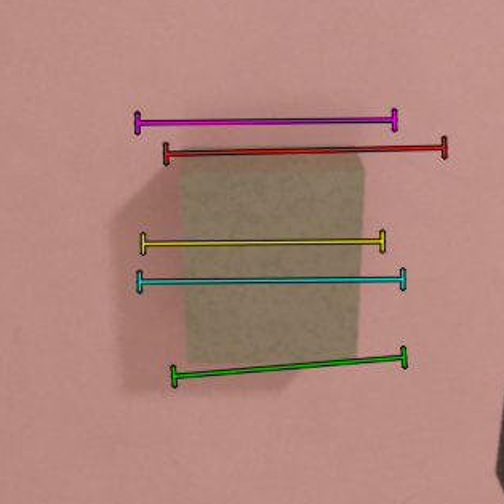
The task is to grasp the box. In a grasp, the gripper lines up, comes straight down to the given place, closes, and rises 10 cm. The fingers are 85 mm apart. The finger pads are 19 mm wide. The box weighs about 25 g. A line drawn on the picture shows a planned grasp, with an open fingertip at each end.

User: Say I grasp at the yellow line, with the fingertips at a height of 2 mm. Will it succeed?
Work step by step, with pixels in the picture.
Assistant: Open fingertips: (143, 243) and (382, 241)
Way in: clear.
The fingers overlap it by 22 mm from their tips.
Width at the pads: 58 mm
Once gripped, the pads press on it head-on.
Weight: about 25 g
Center of mass: (270, 254), 1 mm horizontally from the middle of where it's gripped
The pads can hold that.
Answer: Yes
